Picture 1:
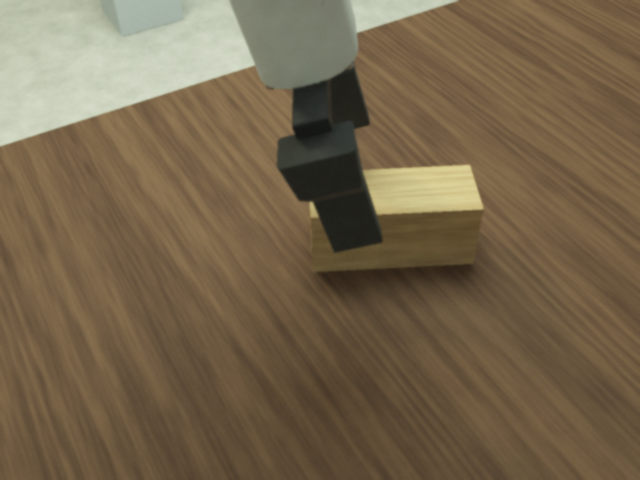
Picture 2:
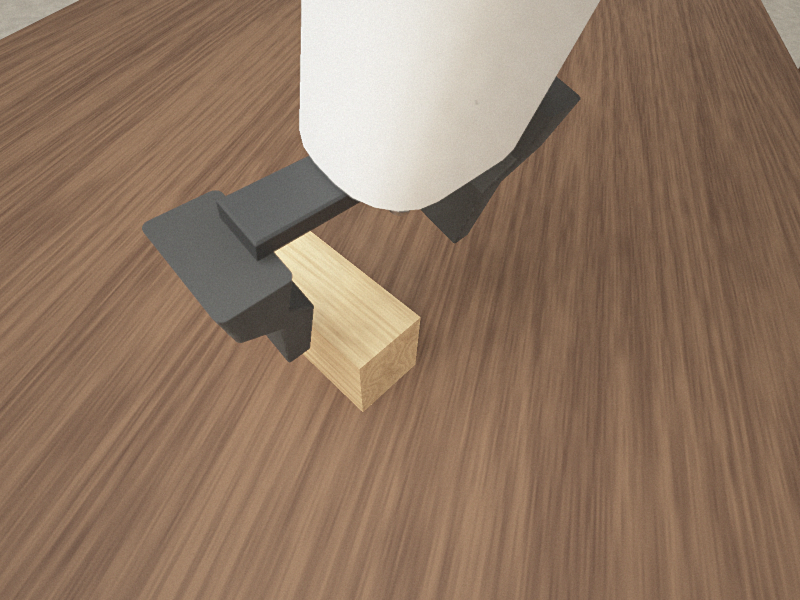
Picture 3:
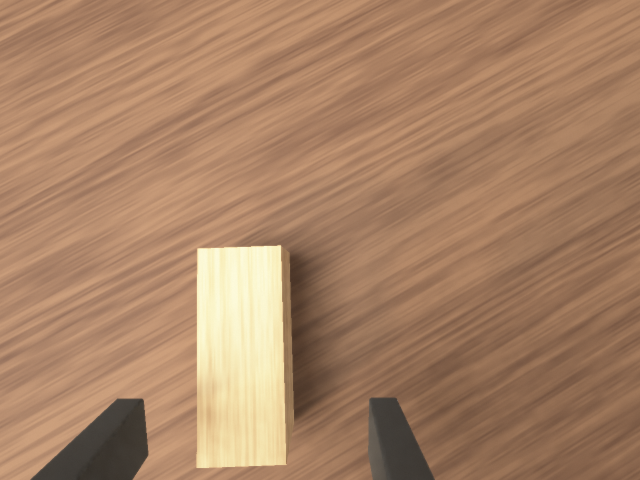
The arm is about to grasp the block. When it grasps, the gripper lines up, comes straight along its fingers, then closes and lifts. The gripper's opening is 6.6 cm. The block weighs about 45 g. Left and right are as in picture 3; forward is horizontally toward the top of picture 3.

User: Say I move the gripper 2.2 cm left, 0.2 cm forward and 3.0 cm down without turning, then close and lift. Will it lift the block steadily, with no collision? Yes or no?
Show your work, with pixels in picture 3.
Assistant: Open fingertips: [129, 389] and [301, 389]
Their height above the table: 1.9 cm
Way in: clear.
The fingers overlap it by 1.8 cm from their tips.
Width at the pads: 3.2 cm
Once gripped, the pads press on it head-on.
Weight: about 45 g
Center of mass: [250, 343]
The pads can hold that.
Answer: Yes

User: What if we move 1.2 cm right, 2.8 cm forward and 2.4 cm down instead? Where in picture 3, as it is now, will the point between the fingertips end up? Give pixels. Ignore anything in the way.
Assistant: [301, 321]

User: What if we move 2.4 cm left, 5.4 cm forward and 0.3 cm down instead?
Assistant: [187, 248]

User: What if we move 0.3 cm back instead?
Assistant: [257, 437]

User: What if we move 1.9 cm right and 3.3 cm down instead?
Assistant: [321, 391]

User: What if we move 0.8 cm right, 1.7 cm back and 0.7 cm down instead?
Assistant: [286, 475]
